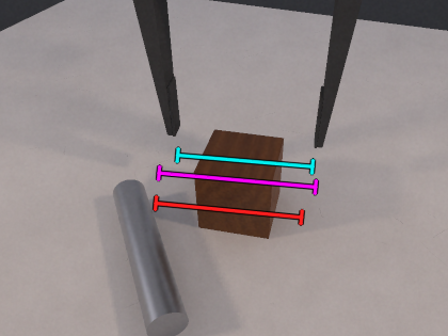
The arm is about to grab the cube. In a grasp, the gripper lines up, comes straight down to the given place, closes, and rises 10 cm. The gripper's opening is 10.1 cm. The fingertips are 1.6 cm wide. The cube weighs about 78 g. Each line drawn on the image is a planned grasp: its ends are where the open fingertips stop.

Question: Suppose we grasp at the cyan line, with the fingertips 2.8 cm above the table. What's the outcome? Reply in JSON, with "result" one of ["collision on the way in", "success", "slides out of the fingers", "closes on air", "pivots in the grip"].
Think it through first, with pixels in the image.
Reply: Open fingertips: (177, 155) and (312, 166)
Way in: clear.
The fingers overlap it by 2.3 cm from their tips.
Width at the pads: 5.0 cm
Once gripped, the pads press on it head-on.
Weight: about 78 g
Center of mass: (241, 183), 2.3 cm horizontally from the middle of where it's gripped
The pads can hold that.
Answer: {"result": "success"}
